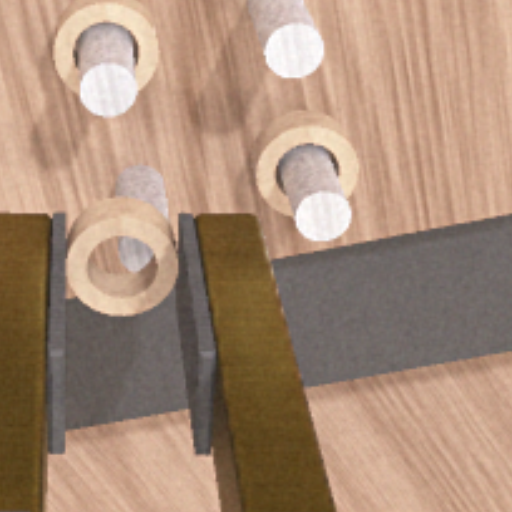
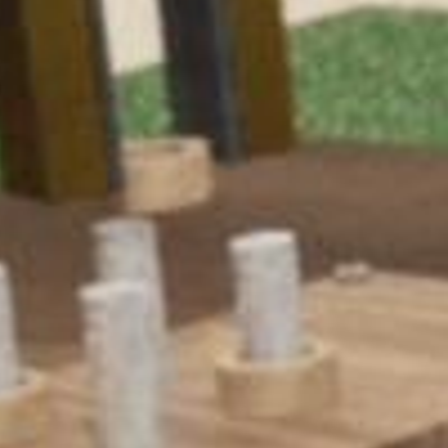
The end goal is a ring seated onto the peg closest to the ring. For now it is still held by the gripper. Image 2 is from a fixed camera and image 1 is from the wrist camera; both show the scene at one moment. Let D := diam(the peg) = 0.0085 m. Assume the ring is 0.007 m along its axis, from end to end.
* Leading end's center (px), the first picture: (120, 244)
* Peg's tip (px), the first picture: (145, 251)
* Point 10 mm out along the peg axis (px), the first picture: (148, 283)
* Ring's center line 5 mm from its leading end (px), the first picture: (121, 260)
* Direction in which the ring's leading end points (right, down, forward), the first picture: [0.03, -0.40, 0.91]
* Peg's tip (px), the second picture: (122, 225)
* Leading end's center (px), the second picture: (154, 201)
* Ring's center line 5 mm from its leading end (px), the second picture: (150, 165)
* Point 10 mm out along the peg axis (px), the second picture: (113, 155)
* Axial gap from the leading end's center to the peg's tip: 3 mm
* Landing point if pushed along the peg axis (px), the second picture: (157, 222)
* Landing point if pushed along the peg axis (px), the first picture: (120, 235)
